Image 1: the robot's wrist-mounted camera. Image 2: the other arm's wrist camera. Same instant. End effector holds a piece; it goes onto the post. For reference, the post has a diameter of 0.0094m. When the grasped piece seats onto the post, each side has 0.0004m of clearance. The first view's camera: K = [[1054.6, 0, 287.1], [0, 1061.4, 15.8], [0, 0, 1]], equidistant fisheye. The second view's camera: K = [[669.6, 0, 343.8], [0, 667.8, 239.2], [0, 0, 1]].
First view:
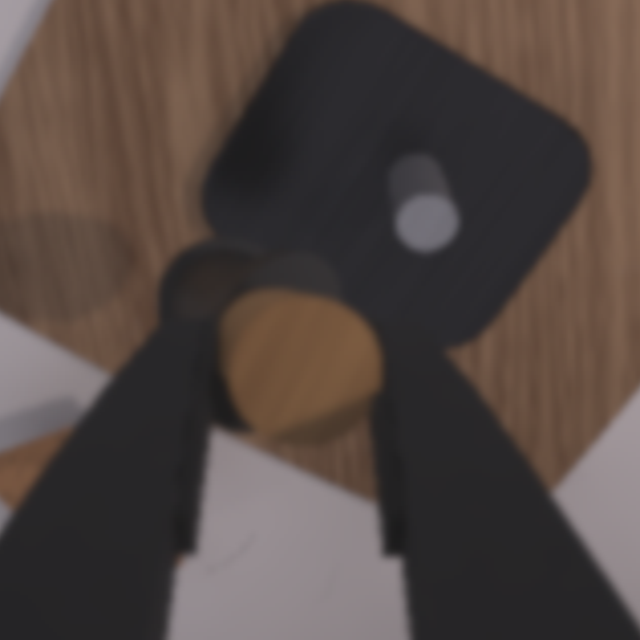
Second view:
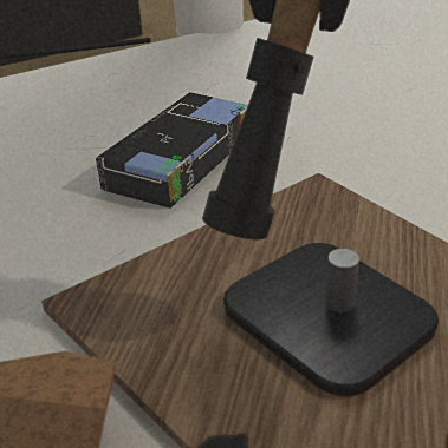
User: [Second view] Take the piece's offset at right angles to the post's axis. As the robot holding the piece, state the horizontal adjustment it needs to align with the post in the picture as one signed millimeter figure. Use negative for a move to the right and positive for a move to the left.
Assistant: -32 mm

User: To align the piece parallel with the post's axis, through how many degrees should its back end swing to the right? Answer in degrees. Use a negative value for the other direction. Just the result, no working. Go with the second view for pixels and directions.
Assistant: -15

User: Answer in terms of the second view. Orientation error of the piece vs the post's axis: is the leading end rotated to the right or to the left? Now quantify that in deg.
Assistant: 15° left

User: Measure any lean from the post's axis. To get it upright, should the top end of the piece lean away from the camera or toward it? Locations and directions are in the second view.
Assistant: toward

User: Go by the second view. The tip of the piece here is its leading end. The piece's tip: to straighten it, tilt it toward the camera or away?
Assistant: Away, by 21°.
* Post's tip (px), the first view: (427, 222)
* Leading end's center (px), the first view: (221, 302)
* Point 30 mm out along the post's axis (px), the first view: (454, 317)
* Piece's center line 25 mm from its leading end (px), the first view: (239, 317)
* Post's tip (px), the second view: (343, 257)
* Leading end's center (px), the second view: (235, 227)
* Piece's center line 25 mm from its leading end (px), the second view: (258, 145)
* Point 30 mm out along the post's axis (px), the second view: (351, 171)
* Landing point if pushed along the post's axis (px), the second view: (236, 255)
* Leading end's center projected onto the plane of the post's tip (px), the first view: (225, 271)

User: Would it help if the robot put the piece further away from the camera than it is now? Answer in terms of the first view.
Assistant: No

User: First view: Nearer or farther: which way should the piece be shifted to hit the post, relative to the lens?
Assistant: Nearer
